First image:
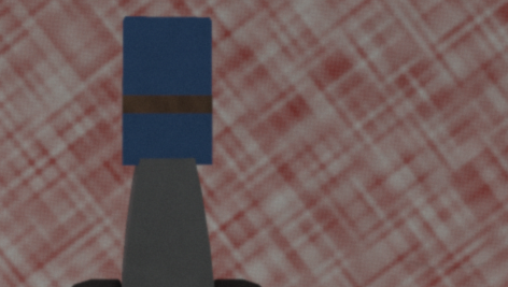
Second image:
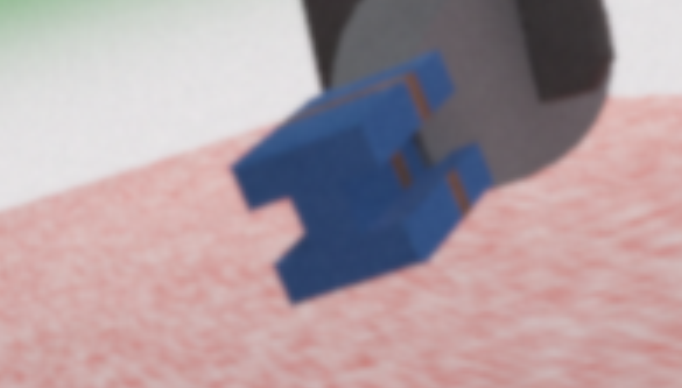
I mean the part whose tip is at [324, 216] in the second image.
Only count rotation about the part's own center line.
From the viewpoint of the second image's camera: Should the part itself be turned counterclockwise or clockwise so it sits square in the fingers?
Clockwise

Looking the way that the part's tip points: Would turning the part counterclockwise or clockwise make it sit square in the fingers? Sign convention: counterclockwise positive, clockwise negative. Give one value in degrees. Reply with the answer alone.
5
